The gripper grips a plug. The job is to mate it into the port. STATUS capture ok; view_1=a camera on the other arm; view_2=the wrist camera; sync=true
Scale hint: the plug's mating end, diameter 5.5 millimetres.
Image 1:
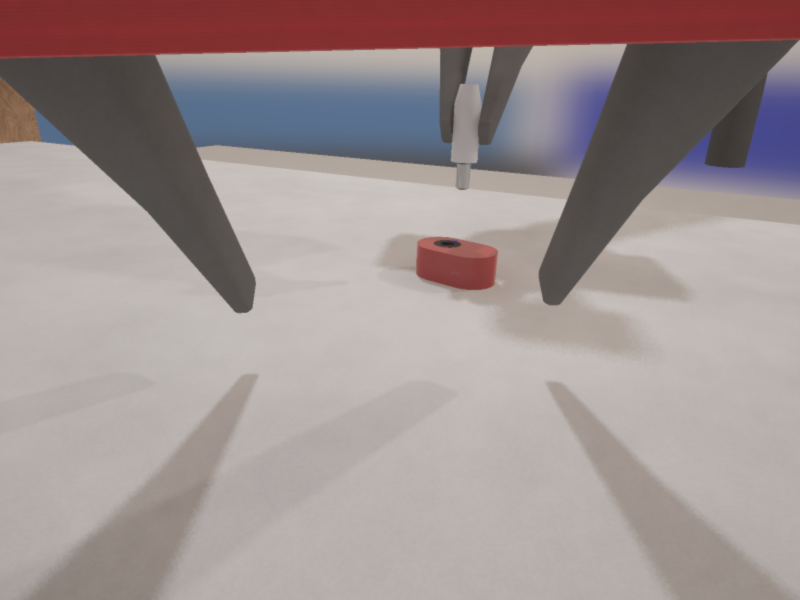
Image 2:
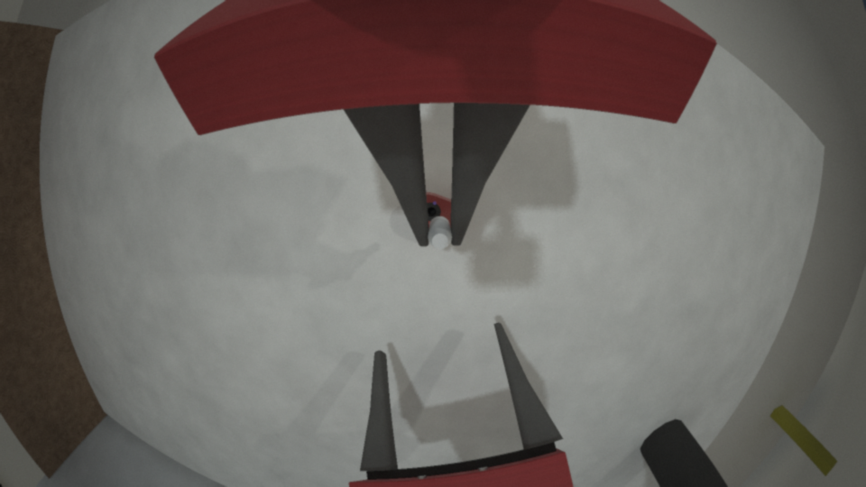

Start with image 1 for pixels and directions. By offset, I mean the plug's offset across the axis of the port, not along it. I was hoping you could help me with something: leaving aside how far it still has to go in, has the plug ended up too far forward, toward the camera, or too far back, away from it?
forward
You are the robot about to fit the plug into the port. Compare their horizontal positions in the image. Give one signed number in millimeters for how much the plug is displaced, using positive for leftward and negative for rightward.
-4.6 mm
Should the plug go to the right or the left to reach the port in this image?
The left
